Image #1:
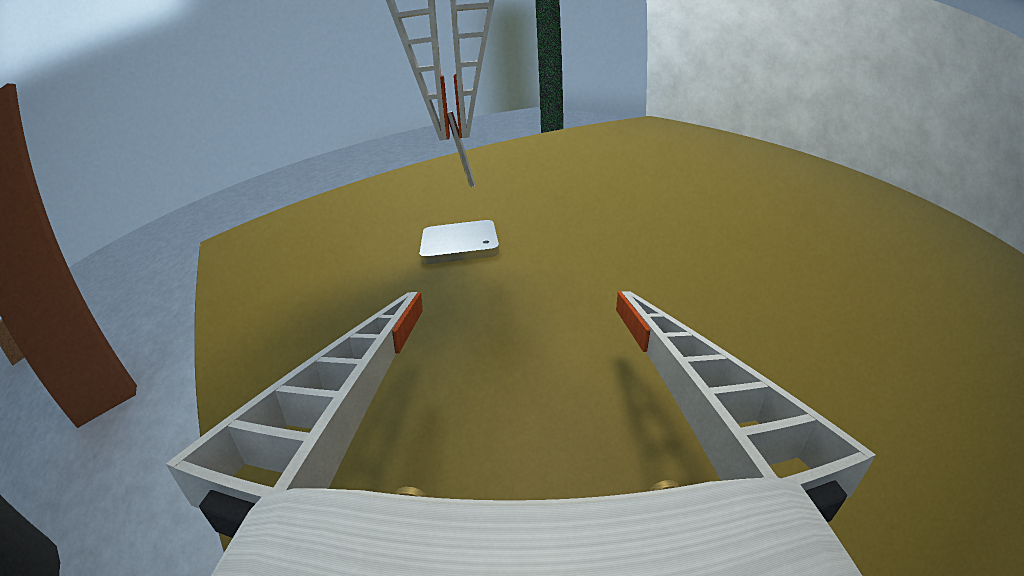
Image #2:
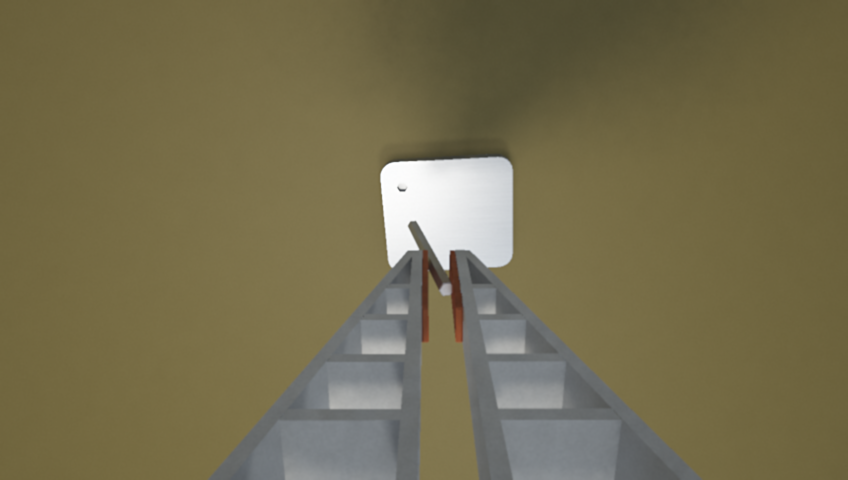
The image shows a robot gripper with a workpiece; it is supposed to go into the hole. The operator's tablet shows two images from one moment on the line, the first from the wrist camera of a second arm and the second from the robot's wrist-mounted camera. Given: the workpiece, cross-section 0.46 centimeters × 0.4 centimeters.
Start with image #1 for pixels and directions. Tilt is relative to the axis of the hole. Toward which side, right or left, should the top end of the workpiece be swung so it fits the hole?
right
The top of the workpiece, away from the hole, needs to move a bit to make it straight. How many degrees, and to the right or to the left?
11° to the right
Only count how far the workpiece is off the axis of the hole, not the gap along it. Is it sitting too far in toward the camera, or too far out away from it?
Too far out away from it
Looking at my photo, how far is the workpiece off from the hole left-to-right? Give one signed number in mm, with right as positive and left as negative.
-5.4 mm
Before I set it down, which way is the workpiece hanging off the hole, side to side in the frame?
Left
